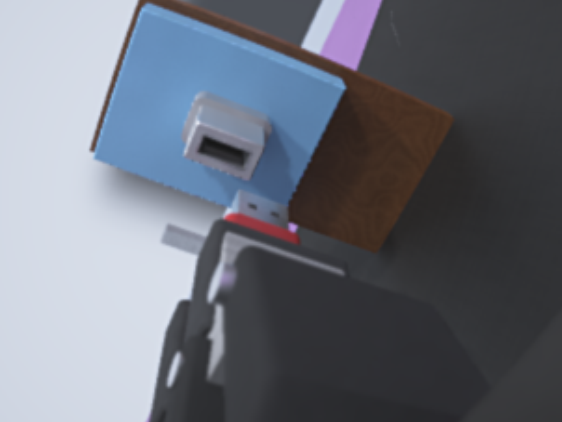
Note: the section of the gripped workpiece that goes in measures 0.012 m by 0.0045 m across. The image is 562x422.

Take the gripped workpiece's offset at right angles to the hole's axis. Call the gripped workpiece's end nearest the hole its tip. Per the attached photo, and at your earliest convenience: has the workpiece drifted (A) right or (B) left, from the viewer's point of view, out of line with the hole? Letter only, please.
A
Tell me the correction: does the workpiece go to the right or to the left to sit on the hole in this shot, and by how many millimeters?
To the left, 9 millimeters
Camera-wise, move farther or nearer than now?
Nearer
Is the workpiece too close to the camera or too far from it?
Too far
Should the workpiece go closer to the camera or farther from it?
Closer
